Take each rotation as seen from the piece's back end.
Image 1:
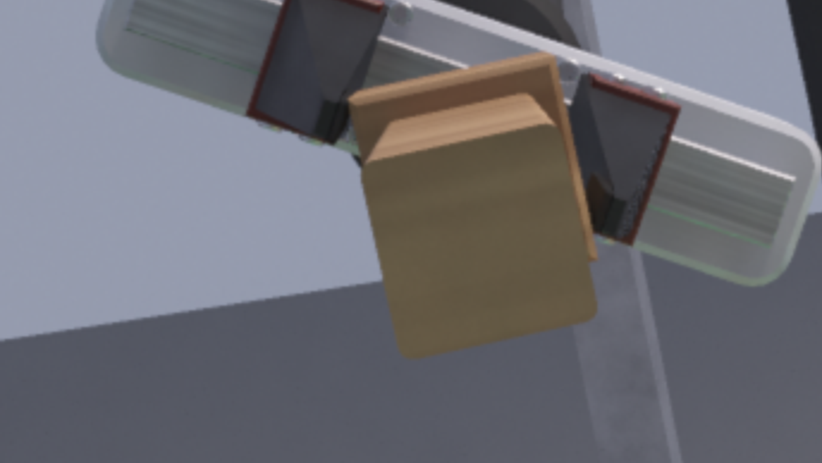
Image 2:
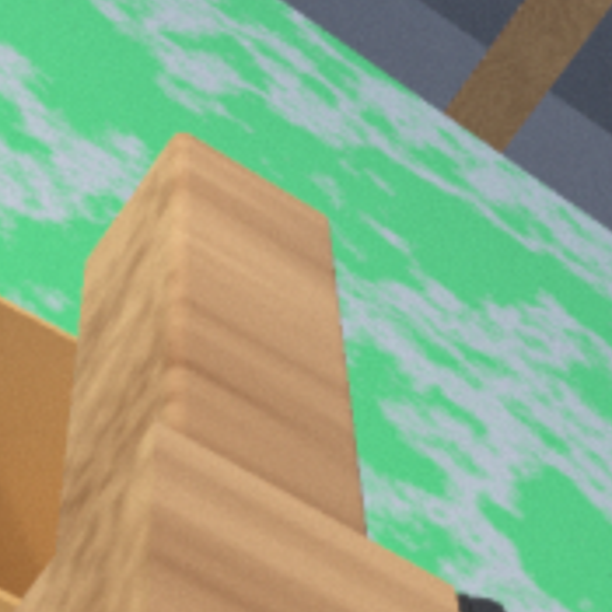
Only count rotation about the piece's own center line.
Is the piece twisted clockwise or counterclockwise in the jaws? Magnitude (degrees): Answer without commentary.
Clockwise, 31 deg
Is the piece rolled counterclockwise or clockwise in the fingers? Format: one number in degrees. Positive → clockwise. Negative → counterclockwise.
31
